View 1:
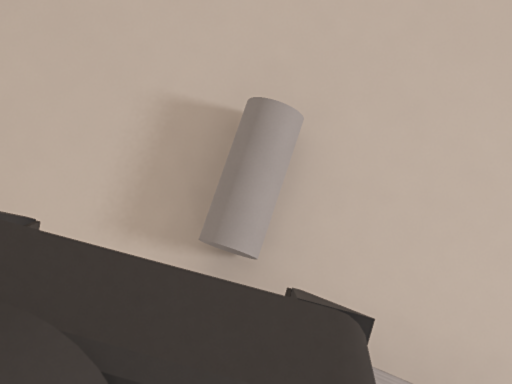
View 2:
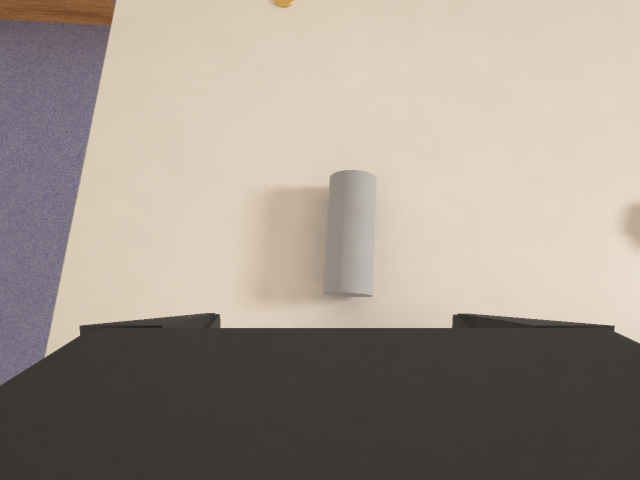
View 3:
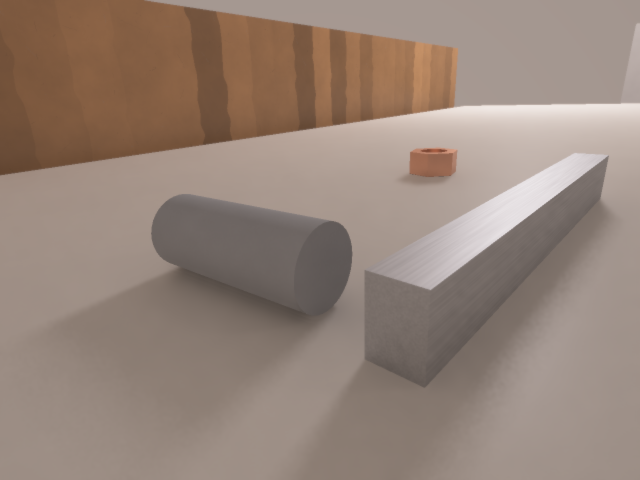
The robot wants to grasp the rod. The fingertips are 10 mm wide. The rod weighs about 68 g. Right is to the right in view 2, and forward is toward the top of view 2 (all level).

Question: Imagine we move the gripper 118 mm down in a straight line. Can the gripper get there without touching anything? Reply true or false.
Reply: false
